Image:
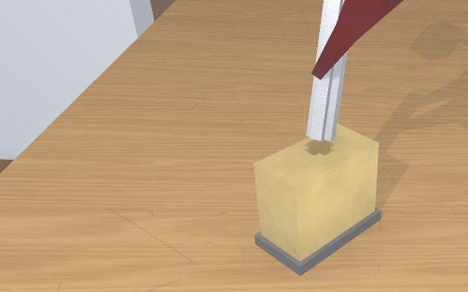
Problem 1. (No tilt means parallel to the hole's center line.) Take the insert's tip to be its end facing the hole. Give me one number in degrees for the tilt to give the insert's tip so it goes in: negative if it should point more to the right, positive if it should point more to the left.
-8.8°
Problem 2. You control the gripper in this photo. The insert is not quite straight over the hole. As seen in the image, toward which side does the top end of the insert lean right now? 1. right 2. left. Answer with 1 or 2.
1
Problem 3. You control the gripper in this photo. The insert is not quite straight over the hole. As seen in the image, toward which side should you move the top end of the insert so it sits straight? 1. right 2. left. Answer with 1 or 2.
2
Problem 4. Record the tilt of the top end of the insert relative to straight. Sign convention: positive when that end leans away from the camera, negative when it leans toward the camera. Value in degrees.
18.4°
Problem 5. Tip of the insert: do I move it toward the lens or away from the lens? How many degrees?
Away from the lens, 18.4°
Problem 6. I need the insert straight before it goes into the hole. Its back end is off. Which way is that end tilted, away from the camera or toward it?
Away from the camera.
